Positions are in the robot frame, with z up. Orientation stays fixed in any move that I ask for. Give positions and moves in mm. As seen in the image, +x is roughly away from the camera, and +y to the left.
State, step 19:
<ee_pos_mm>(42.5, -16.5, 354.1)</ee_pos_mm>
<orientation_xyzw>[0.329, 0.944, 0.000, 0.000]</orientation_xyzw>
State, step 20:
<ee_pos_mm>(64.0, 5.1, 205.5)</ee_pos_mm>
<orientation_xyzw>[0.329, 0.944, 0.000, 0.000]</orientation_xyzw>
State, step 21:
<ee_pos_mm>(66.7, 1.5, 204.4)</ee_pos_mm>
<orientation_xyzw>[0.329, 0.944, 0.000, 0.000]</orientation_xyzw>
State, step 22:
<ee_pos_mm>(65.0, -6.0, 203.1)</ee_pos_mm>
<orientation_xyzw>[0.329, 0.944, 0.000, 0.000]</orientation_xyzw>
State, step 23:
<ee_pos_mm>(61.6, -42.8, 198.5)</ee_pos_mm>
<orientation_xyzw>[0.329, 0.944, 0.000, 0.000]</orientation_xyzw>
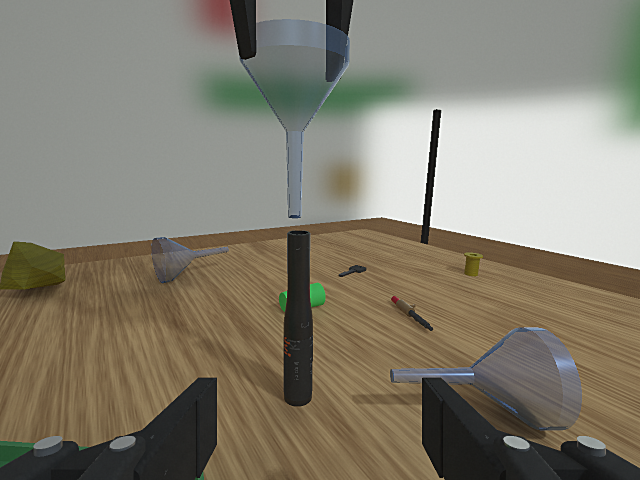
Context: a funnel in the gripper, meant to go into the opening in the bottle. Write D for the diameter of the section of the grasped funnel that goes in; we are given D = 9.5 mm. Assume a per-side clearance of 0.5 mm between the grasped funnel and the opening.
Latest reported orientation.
[0.329, 0.944, 0.000, 0.000]

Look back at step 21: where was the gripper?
(66.7, 1.5, 204.4)

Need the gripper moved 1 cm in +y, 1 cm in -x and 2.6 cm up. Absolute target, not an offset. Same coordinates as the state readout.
(51.6, -32.8, 224.5)
